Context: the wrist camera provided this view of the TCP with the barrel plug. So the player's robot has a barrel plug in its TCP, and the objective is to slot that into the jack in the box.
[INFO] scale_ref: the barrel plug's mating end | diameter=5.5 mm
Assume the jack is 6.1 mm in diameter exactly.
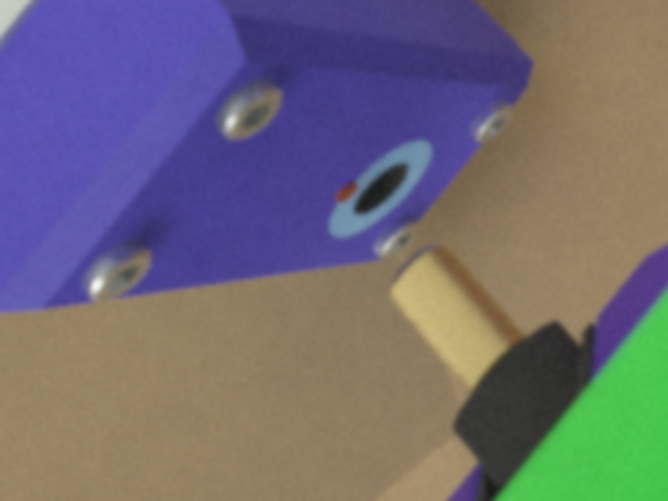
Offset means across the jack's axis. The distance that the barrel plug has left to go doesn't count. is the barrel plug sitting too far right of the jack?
no
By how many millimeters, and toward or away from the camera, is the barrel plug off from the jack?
12.2 mm toward the camera.
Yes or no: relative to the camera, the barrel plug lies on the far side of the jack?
No
